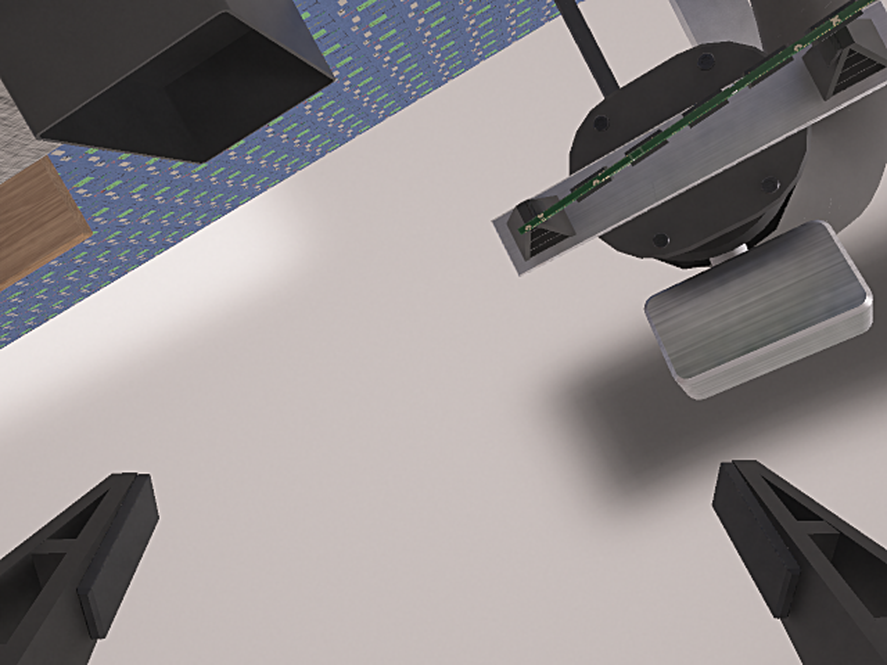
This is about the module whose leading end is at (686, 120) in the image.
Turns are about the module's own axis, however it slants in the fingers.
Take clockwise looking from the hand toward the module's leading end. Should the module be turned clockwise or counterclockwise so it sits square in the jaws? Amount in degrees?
5° counterclockwise

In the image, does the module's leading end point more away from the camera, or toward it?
Toward

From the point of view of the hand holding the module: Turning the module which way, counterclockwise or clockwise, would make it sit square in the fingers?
Counterclockwise
